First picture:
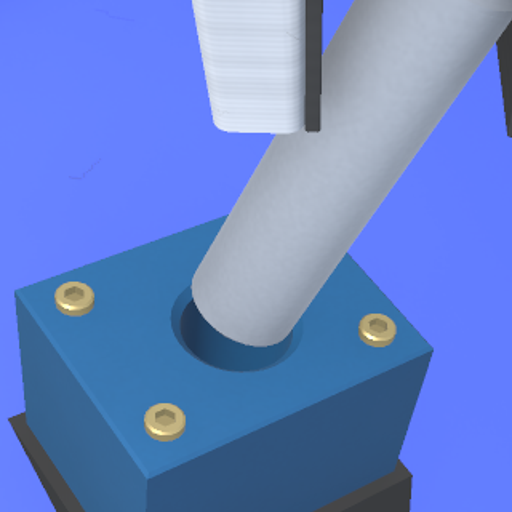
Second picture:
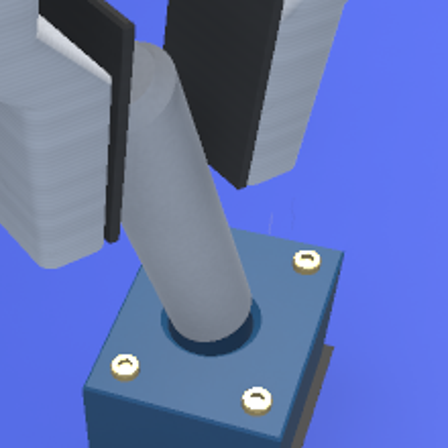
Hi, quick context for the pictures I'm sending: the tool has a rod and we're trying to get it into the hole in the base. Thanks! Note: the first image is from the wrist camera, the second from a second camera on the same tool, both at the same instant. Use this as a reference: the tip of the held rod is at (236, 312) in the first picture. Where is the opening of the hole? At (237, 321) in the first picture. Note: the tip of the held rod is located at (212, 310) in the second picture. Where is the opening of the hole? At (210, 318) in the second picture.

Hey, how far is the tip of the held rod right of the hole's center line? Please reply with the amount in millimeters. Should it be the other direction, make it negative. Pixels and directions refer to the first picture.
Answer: -0.3
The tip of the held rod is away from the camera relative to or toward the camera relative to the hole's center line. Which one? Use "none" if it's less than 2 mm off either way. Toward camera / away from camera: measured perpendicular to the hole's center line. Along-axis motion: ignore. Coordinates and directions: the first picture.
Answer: none
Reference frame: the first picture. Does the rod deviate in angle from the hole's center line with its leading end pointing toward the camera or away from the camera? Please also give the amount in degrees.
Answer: toward, 1.6°
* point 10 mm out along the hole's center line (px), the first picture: (244, 264)
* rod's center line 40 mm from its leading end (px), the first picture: (394, 67)
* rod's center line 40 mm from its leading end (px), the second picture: (148, 159)
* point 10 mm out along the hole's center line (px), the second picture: (213, 275)
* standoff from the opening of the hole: 1.7 mm
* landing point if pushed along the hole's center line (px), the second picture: (212, 317)
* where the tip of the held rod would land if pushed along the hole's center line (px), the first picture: (235, 321)
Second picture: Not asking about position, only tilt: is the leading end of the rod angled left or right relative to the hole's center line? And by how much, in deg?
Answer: right, 13.7°
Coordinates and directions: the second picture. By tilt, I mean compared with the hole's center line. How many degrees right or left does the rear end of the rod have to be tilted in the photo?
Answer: 13.7° right.
